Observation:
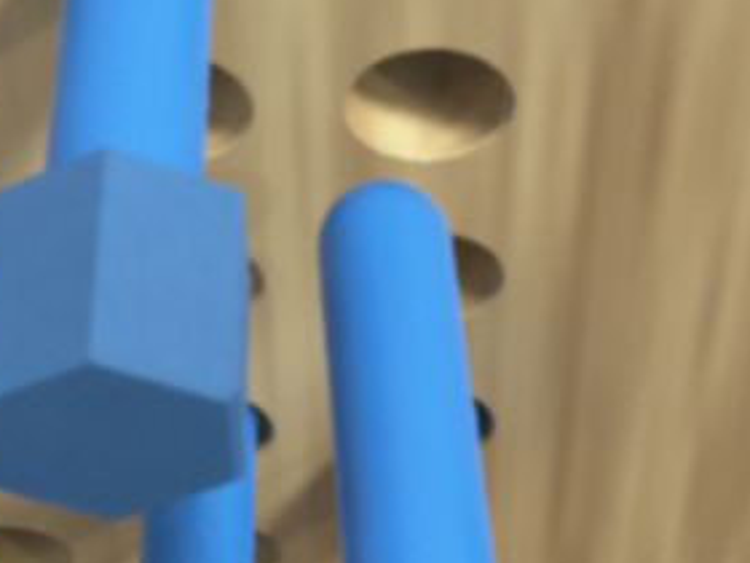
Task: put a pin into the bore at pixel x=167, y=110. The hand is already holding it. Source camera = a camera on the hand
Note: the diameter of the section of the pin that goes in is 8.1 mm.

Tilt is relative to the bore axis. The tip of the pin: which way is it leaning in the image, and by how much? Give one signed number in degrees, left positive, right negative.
4°

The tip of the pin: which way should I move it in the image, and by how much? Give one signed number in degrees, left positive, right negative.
-4°

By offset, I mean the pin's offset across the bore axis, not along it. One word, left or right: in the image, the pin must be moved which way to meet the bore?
left

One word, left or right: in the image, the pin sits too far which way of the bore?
right
